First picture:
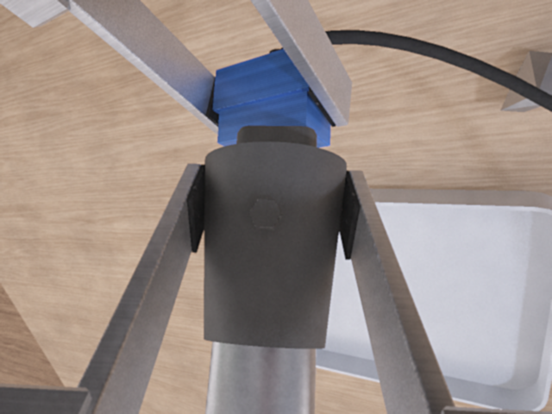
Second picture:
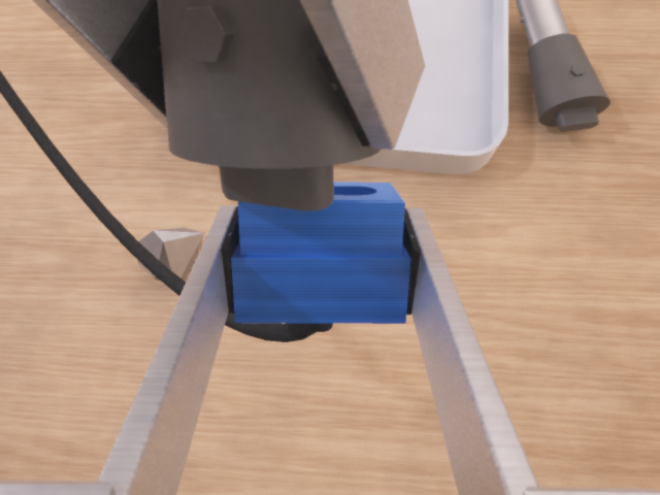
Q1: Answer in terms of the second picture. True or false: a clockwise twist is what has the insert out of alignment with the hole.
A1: True
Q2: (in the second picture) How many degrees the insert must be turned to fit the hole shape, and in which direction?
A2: 26° counterclockwise
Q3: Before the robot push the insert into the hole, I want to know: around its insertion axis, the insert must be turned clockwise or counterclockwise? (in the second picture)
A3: Counterclockwise
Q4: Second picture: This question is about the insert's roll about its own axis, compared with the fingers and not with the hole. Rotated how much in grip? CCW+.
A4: +5°
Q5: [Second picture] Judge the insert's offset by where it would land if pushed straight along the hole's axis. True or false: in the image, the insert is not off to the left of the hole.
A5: False
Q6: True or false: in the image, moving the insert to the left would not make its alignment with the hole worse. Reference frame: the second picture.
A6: False
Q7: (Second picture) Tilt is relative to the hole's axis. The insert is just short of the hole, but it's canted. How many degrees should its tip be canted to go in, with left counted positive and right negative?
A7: +3°
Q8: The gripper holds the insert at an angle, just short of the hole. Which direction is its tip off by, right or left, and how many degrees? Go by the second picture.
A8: Right, 3 degrees
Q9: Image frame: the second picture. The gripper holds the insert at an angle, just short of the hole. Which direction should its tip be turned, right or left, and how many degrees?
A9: Left, 3 degrees
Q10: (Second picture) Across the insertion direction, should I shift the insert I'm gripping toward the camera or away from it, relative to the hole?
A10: I should shift it away from the camera.
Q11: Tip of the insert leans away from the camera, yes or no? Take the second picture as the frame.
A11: Yes
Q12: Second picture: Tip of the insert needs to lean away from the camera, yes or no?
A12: No
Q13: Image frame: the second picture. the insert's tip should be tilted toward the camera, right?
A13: yes
